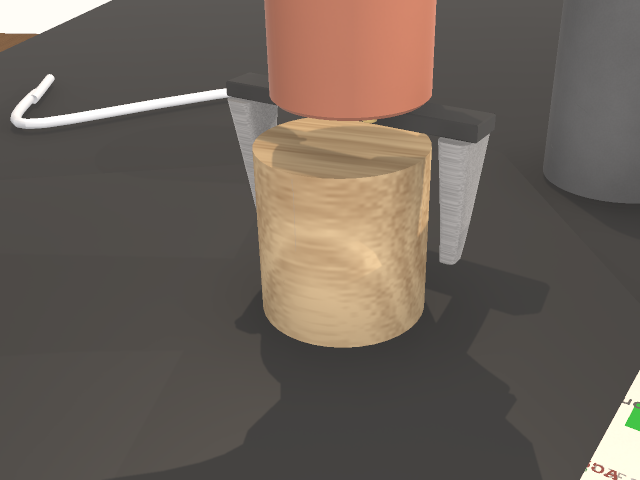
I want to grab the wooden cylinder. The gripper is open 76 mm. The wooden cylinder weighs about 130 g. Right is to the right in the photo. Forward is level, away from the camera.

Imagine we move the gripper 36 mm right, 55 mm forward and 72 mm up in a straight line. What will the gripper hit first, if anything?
Nothing
